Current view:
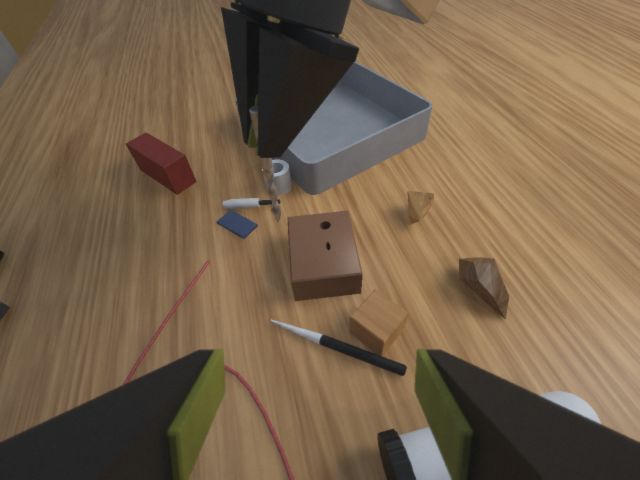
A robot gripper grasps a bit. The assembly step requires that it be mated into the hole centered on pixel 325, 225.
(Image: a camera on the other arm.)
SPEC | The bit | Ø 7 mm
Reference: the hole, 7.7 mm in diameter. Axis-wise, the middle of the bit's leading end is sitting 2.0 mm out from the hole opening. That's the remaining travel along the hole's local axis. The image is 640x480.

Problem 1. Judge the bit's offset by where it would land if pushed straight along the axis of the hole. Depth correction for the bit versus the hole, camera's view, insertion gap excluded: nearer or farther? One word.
nearer
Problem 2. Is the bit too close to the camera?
No.
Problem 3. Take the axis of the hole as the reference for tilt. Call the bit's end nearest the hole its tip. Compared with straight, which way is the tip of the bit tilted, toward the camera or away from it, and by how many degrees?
Away from the camera, 2°
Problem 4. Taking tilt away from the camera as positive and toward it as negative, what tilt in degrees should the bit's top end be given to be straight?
+2°
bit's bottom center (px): (277, 218)
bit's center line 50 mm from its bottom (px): (266, 164)
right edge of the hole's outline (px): (330, 224)
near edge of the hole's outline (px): (325, 229)
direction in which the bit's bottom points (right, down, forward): [0.03, 0.61, 0.79]
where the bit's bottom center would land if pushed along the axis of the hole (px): (277, 220)
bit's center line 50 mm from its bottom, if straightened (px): (265, 162)
